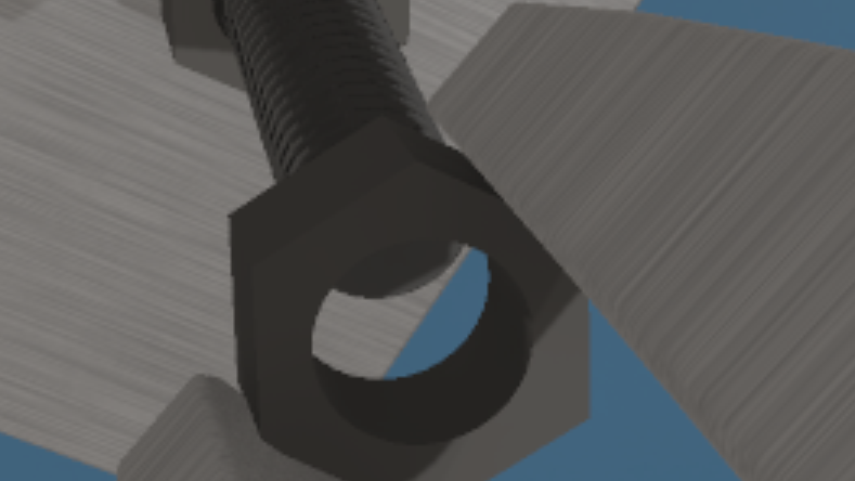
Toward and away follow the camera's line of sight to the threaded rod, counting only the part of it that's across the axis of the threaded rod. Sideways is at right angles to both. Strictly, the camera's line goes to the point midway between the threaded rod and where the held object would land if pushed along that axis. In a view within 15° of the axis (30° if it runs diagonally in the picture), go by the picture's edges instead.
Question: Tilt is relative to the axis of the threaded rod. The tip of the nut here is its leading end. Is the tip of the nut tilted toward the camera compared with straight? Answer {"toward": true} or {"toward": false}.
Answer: {"toward": false}
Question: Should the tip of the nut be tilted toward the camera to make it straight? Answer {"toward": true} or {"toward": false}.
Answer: {"toward": true}
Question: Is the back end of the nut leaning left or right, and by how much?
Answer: Right, 4°
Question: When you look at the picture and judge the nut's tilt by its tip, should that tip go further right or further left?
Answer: The tip should go further right.
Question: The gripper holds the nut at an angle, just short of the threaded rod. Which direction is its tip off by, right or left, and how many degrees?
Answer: Left, 4 degrees
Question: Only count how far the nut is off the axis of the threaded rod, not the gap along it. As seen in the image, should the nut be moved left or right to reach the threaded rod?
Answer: Right
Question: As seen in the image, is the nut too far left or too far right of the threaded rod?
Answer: Too far left
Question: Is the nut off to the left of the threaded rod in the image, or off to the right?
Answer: It's off to the left.
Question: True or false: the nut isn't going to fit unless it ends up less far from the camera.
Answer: False
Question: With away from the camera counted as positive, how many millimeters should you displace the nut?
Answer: 2 mm
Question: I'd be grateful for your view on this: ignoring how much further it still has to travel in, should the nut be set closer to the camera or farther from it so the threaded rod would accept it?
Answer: farther
